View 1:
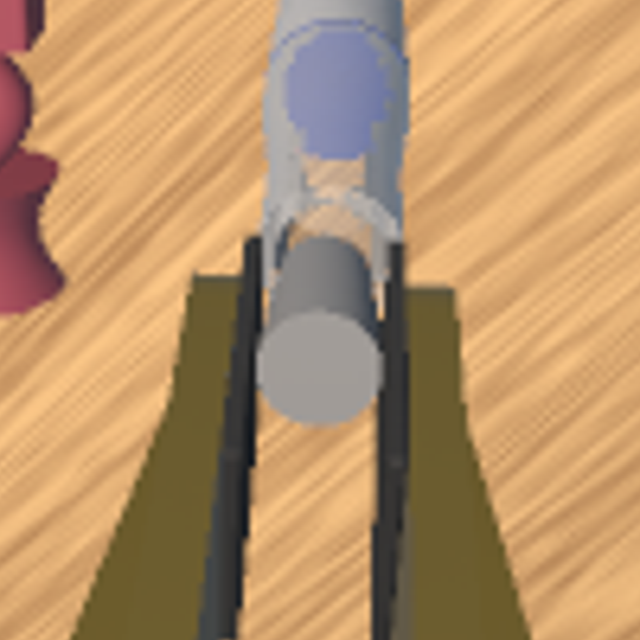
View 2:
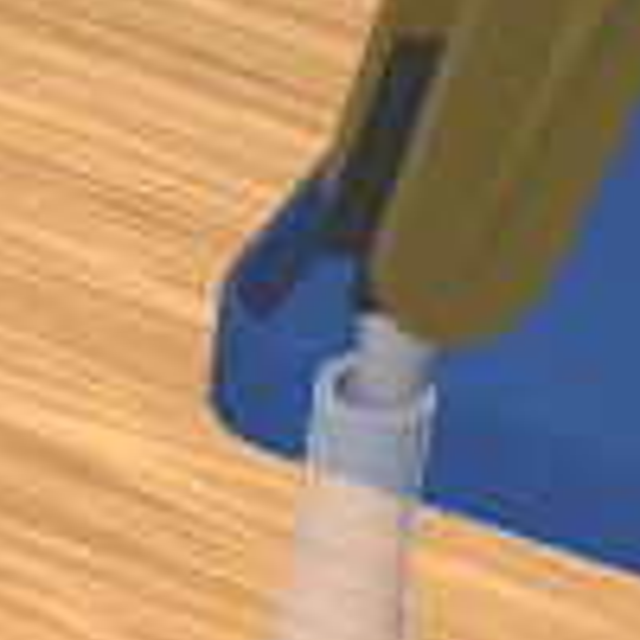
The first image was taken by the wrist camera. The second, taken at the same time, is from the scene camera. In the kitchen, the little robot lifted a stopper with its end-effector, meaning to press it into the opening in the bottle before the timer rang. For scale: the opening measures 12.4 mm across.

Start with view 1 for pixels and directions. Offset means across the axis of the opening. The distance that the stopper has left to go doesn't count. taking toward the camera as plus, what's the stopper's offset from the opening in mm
-1.9 mm
